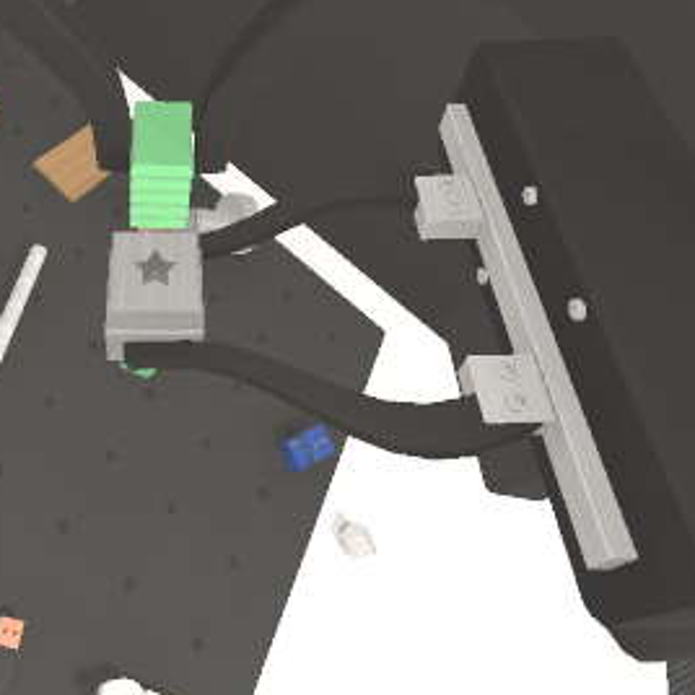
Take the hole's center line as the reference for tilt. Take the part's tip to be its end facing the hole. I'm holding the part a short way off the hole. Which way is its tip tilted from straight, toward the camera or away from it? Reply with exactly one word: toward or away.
away
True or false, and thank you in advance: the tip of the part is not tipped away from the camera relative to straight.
False
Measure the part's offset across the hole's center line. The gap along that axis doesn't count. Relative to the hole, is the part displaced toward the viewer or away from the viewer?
Toward the viewer
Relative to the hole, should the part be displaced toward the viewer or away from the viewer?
Away from the viewer
